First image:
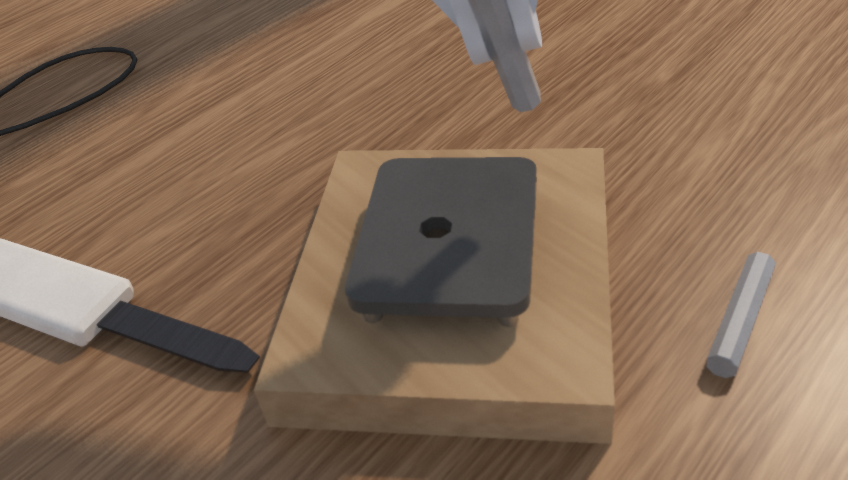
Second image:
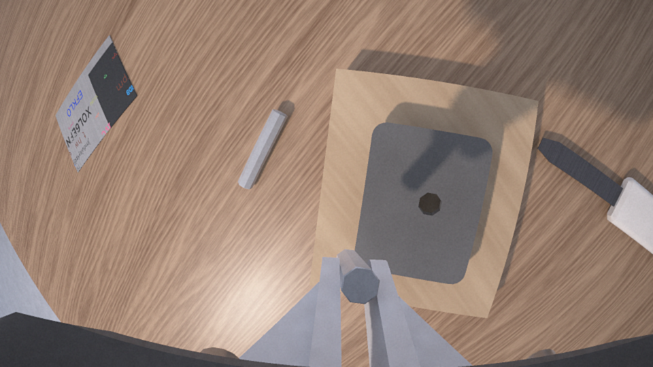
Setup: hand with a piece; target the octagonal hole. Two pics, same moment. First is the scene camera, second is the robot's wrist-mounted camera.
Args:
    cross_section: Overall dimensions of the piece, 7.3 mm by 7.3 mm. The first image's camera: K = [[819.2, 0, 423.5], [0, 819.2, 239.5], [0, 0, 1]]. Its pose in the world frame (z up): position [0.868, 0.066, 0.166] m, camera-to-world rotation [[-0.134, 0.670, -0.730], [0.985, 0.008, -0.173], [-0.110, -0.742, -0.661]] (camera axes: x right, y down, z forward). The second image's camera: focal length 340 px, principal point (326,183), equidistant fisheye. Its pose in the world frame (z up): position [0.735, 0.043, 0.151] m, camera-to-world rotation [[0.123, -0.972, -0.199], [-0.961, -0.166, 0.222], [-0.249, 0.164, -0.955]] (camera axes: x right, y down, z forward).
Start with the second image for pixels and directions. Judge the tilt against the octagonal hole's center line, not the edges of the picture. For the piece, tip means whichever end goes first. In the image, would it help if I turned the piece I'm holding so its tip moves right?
Yes

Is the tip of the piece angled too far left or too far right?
Too far left

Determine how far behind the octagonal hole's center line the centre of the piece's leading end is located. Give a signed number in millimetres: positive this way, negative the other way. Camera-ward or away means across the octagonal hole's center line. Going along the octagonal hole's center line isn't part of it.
17

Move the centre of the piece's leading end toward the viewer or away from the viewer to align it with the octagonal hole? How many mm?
toward, 17 mm

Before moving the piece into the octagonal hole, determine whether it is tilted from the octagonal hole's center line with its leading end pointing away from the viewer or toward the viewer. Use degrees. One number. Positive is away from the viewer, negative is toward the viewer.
18

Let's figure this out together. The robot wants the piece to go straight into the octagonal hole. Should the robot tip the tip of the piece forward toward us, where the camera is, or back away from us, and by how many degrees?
Forward toward us, 18 degrees.
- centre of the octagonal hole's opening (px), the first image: (435,227)
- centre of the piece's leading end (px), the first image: (526,100)
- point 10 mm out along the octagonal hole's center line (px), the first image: (431,197)
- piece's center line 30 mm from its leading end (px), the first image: (493,15)
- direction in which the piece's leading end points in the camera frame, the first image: [0.34, 0.49, 0.80]
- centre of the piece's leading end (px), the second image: (347,261)
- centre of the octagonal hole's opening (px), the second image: (430,204)
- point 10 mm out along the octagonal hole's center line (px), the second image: (431,210)
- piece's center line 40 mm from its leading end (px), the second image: (360,285)
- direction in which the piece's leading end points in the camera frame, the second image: [0.00, 0.10, 0.99]
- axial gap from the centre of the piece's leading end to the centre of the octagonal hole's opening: 28 mm
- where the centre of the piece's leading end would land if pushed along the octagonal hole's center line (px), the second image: (361,233)
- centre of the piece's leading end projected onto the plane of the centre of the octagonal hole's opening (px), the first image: (529,188)

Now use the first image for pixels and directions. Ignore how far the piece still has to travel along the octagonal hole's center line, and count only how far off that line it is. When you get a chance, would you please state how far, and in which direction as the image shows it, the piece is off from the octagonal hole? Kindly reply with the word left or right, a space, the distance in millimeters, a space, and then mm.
right 26 mm

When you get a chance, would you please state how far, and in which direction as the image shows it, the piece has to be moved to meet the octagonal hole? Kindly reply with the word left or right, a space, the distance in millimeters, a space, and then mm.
left 26 mm
